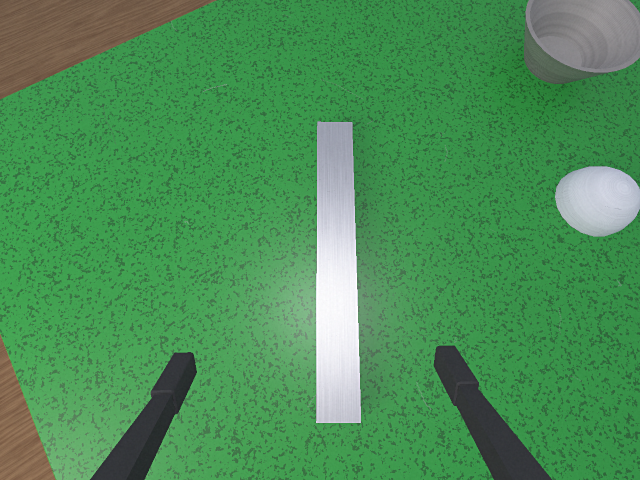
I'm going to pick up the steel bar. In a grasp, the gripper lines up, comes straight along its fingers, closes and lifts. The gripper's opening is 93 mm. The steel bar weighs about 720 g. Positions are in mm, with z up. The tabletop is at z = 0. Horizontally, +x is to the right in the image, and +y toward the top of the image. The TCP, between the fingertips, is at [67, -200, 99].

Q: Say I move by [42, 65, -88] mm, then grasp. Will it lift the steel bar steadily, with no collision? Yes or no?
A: Yes

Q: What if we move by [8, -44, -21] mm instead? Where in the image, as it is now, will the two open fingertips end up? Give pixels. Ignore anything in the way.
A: [221, 470] and [444, 462]

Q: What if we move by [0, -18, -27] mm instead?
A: [213, 397] and [416, 391]
